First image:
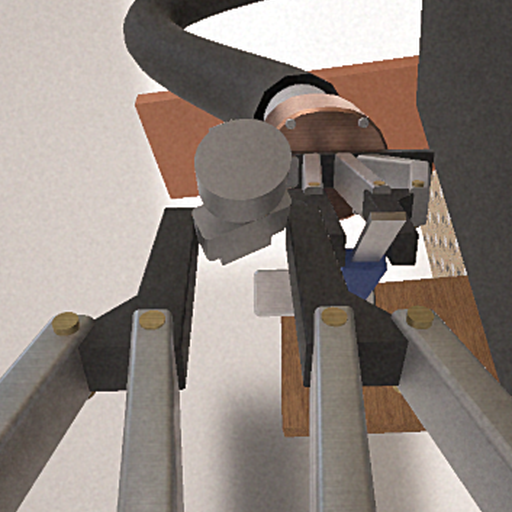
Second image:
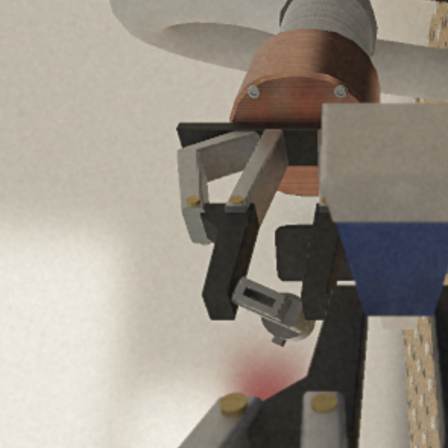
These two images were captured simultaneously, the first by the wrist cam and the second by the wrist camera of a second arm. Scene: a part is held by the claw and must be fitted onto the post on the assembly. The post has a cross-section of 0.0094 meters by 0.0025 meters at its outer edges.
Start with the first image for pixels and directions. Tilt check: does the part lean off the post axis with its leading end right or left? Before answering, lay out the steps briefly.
Leading end at (241, 243)
30 mm back along its center line: (242, 196)
If it were straight, that would be at (240, 191)
The difference has a component of 3.9 px right
At about 4.7 px/mm, that's 3.9 / 4.7 = 0.8 mm
Its rear end leans asin(0.8 / 30) = 2° that way, so its leading end points left
=> Left

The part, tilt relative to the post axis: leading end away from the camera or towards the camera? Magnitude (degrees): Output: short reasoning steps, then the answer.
If it were straight, the part would be seen about 22° from end-on
It's seen about 19° from end-on
Its rear end leans 22 - 19 = 3° towards the camera, so its leading end points away from the camera
=> Away, 3°

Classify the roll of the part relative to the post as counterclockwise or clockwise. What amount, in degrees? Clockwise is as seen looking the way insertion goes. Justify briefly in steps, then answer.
Across its leading end, its midline runs from (216, 254) to (265, 233)
Matched to the post, that would run from (214, 244) to (268, 243)
So it's rolled about 24° counterclockwise
=> Counterclockwise, 24°

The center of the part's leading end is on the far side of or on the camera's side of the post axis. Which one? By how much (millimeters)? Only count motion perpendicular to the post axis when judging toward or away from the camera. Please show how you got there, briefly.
Leading end at (241, 243), post at (388, 216)
Gap along the axis ≈ 3.3 mm
Pushed straight on, it lands at (241, 248)
Its miss has a component of 71.9 px towards the camera
Scale that way ≈ 3.39 px/mm
Offset = 71.9 / 3.39 = 21.2 mm
=> Camera's side, 21.2 mm

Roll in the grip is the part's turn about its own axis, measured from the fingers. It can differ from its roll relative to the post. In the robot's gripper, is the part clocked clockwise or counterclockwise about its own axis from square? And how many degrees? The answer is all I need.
Counterclockwise, 24°

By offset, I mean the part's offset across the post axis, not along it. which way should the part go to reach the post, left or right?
right

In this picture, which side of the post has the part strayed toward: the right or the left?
It has strayed toward the left.

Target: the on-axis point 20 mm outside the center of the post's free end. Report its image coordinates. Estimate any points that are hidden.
(408, 181)

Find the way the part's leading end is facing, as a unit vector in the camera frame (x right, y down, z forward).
[-0.02, 0.33, 0.94]

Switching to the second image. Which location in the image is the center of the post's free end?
(399, 325)

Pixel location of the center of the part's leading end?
(259, 297)

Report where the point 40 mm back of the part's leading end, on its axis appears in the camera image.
(287, 316)

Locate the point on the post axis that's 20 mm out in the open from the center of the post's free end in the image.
(399, 335)

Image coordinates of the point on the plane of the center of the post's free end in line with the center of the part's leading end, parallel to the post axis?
(256, 294)
